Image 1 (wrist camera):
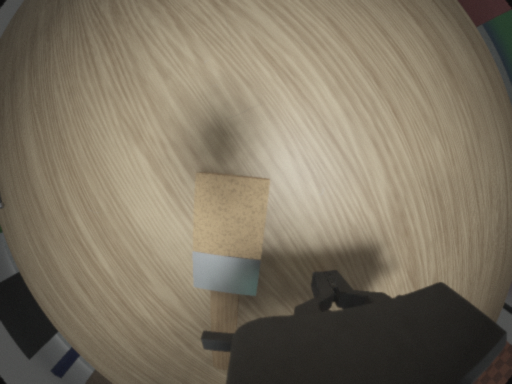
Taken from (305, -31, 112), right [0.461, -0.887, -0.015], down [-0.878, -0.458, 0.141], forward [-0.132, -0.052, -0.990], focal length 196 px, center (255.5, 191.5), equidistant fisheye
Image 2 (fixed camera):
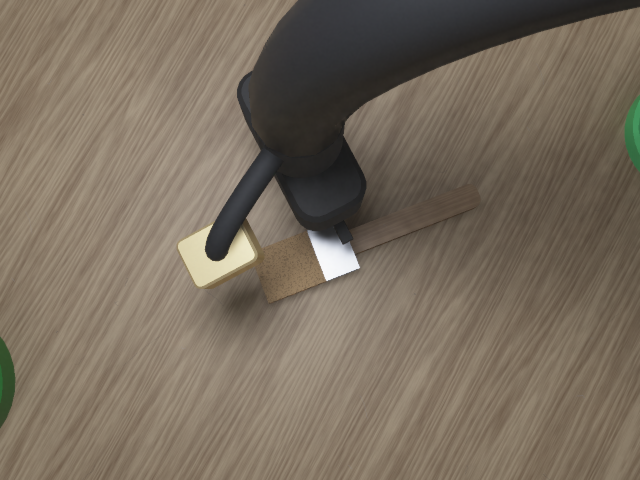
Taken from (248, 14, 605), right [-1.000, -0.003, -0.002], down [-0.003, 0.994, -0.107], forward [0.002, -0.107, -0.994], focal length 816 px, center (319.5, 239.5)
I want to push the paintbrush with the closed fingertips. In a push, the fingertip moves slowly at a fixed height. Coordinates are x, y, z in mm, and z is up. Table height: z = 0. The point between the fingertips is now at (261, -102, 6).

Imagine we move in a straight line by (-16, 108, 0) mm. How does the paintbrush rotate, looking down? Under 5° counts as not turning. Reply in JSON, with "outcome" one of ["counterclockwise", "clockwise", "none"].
{"outcome": "counterclockwise"}

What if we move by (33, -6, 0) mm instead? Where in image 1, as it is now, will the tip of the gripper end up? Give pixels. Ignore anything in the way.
(357, 239)

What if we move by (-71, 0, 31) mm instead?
(272, 372)
